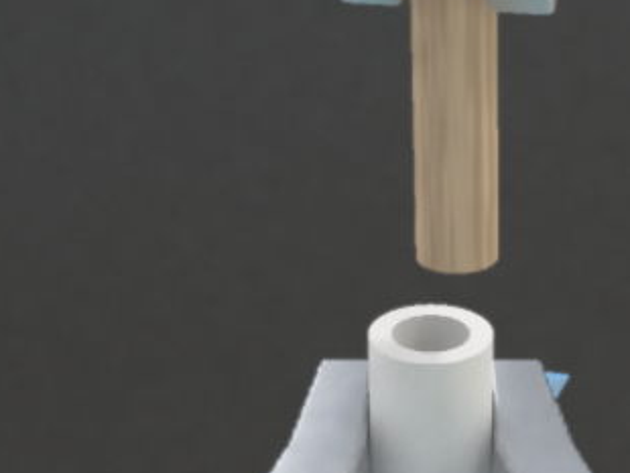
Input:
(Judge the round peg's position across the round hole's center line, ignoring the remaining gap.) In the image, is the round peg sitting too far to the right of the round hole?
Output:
Yes

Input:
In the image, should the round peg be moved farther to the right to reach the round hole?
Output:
No

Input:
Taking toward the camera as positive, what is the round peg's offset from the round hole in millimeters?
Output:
4 mm

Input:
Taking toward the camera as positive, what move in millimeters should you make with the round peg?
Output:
-4 mm
